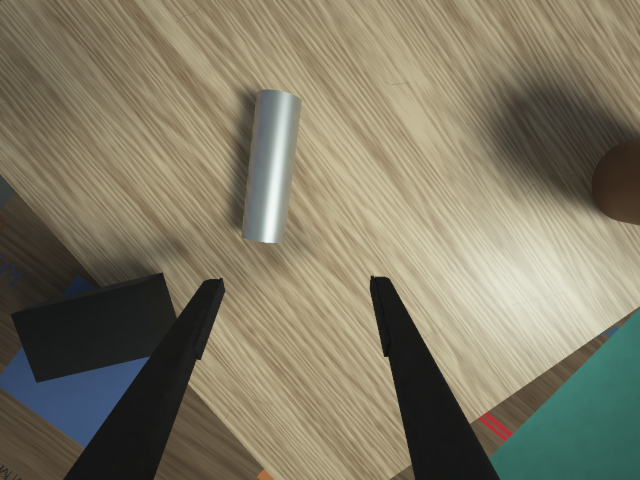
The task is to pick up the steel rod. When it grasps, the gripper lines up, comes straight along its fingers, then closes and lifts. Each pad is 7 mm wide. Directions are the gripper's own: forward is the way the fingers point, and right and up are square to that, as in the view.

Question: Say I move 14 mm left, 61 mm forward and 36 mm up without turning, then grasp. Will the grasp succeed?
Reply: Yes.

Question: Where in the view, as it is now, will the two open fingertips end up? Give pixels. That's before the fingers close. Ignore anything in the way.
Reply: (215, 158) and (333, 157)

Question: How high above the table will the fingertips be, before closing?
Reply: 6 mm
